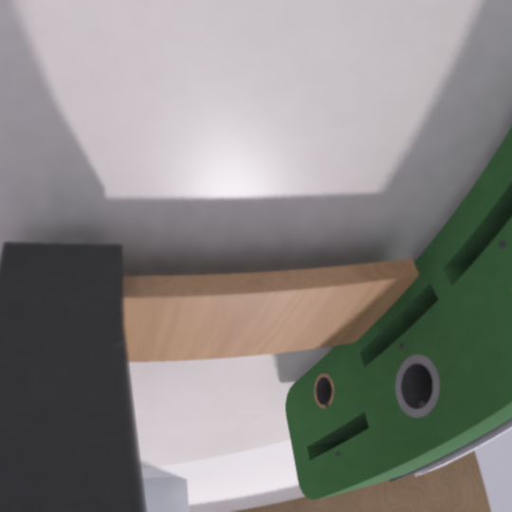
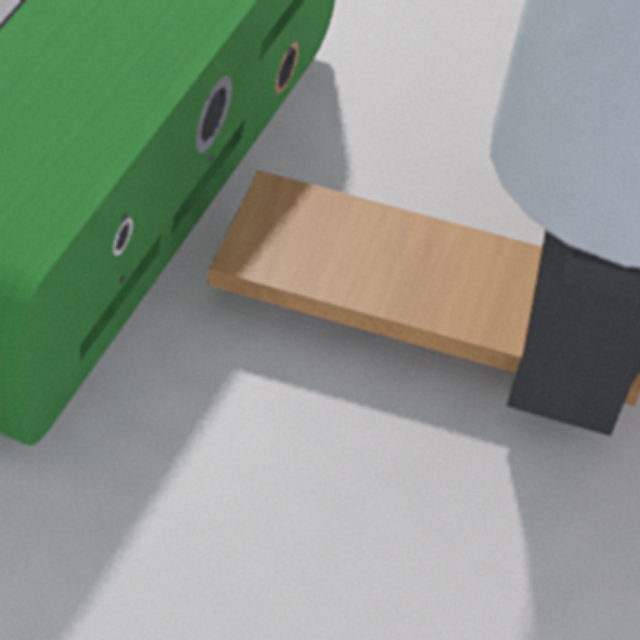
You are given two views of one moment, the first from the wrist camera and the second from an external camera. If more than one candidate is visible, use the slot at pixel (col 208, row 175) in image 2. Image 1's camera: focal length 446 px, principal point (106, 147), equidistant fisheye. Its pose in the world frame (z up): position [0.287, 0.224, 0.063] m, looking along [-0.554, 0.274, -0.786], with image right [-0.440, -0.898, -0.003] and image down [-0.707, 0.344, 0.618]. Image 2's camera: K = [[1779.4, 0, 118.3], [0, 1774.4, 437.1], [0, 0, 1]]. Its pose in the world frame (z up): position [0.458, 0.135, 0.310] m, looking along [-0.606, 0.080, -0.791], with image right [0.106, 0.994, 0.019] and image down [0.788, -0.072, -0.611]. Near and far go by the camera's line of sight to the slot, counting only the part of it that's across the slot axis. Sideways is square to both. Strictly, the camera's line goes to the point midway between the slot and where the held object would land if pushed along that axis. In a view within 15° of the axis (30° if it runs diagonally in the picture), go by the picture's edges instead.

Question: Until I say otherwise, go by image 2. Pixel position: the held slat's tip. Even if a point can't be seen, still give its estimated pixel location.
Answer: (232, 225)
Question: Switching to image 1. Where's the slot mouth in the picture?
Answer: (395, 329)
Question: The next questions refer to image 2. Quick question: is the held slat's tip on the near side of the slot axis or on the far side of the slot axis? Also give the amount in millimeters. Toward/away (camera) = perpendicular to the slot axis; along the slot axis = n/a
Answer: 3.6 mm to the near side
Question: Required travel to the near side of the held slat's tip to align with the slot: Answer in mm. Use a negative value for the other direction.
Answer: -3.6
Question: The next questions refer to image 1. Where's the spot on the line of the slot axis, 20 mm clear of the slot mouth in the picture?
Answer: (344, 334)
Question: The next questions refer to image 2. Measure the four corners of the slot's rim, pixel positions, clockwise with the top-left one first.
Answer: (244, 118), (242, 136), (171, 235), (172, 217)
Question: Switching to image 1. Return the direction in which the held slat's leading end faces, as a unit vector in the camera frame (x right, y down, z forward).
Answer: [1.00, 0.01, 0.00]
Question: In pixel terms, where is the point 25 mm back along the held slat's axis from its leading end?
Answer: (303, 315)
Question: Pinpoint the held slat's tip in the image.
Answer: (382, 304)
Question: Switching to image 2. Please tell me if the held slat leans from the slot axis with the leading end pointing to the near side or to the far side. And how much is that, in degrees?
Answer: 5 deg to the near side
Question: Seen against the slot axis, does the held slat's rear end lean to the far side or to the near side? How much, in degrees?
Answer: 5 deg to the far side
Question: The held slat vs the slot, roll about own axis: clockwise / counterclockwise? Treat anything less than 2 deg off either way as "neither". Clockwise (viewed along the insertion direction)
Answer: clockwise
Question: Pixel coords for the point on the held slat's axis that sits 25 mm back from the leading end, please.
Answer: (335, 254)
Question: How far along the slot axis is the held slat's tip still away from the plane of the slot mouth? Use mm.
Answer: 11.0 mm
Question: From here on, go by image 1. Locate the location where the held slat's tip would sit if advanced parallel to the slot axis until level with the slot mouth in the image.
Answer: (409, 302)
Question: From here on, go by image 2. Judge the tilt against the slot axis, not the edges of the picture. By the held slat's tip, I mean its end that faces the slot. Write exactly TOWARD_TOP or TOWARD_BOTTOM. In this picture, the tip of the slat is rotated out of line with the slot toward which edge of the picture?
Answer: TOWARD_BOTTOM
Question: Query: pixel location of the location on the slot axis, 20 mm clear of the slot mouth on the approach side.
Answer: (285, 204)
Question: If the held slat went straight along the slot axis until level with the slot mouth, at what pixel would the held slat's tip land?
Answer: (191, 209)
